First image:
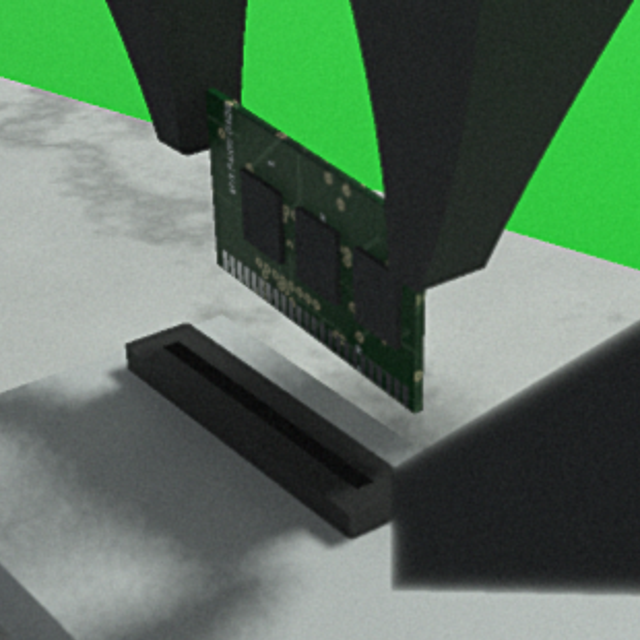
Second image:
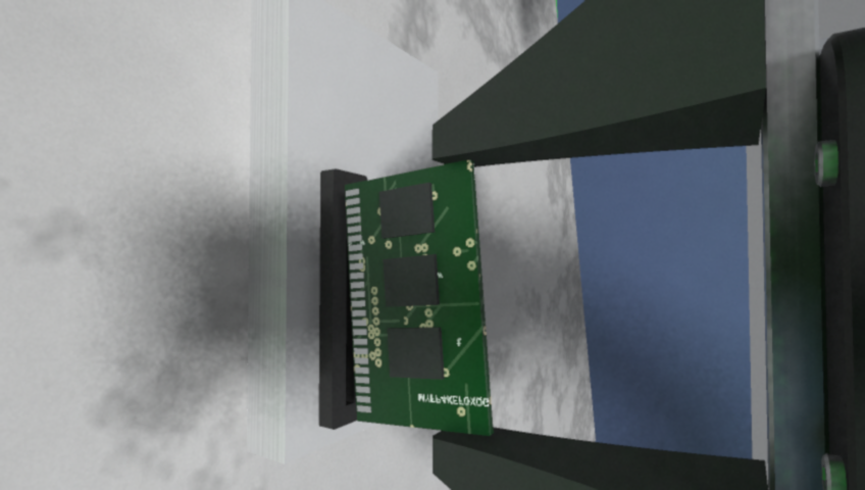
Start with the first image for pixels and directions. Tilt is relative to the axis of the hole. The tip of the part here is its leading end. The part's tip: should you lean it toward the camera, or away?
toward

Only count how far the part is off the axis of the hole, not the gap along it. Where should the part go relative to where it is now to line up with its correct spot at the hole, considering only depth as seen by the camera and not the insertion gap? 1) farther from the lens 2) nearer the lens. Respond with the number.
2

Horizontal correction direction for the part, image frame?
left
